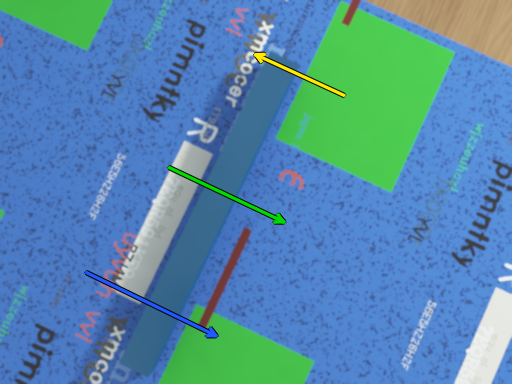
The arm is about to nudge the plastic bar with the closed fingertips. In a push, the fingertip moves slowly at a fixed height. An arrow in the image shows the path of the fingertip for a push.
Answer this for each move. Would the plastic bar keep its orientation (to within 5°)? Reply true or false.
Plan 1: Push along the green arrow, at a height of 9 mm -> false
